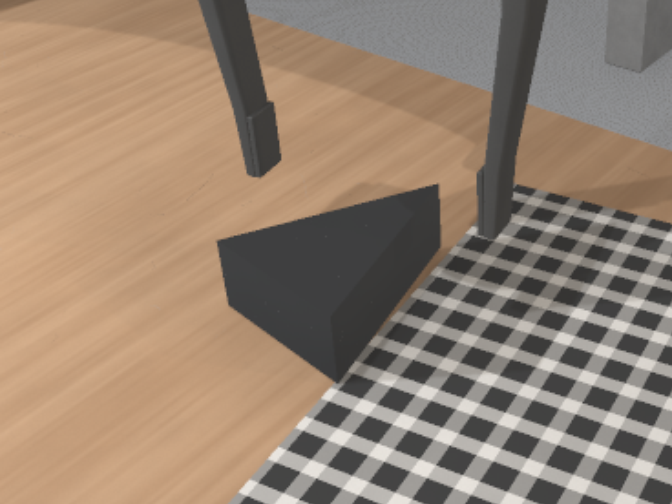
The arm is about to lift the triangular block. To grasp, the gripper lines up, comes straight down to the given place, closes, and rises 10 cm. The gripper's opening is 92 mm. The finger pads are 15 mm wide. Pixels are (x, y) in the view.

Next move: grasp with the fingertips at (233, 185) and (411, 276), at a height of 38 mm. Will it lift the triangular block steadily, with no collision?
No.
